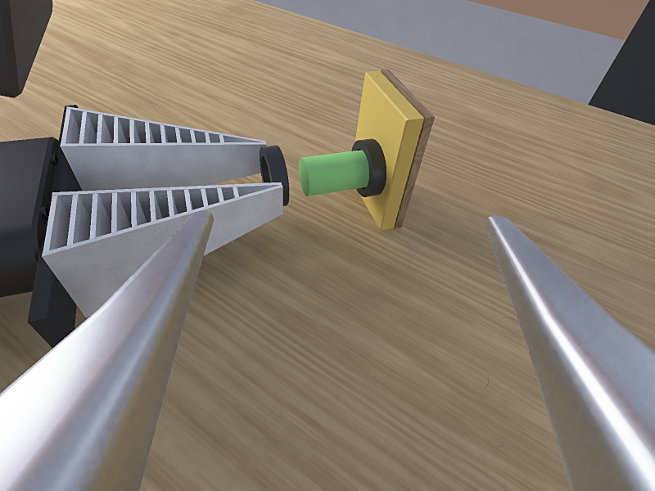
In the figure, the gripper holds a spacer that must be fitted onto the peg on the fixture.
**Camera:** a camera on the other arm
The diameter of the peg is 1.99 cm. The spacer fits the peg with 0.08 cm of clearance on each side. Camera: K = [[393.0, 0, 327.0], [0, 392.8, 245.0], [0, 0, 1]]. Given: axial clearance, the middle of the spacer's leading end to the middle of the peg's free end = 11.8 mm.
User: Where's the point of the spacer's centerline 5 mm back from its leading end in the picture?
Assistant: (271, 177)

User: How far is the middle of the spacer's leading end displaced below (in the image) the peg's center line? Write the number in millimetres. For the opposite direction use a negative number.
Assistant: -2

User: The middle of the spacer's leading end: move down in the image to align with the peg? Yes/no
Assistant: Yes

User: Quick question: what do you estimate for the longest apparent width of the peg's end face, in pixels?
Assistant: 39

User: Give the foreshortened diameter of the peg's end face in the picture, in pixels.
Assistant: 9

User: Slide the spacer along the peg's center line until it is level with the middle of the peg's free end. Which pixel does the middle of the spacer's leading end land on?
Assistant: (304, 172)

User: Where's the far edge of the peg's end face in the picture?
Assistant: (299, 177)

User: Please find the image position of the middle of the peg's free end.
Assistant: (303, 177)

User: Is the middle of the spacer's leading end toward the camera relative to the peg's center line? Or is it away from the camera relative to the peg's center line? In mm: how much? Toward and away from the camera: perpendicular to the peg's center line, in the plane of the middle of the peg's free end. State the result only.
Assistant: 2 mm toward

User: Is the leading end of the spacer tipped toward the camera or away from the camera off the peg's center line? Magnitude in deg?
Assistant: 0°

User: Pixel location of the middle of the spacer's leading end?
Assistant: (281, 175)
